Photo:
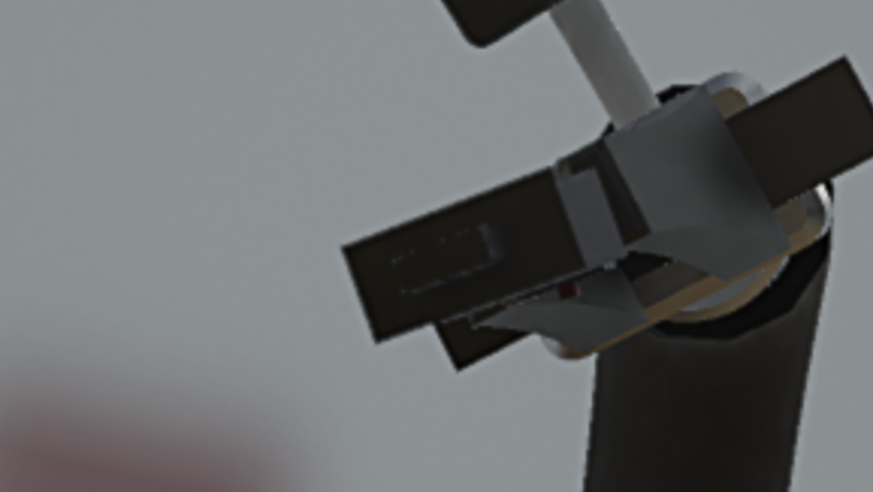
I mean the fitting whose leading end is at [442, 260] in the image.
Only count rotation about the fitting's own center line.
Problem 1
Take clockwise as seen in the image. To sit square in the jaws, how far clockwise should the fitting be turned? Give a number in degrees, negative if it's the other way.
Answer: -8

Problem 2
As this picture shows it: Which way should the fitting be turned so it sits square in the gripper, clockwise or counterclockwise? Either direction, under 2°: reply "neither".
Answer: Counterclockwise

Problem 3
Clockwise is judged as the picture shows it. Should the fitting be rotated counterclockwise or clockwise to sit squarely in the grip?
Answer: Counterclockwise

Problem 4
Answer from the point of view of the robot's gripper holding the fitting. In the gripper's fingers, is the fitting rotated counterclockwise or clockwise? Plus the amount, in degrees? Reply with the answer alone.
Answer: Counterclockwise, 8°
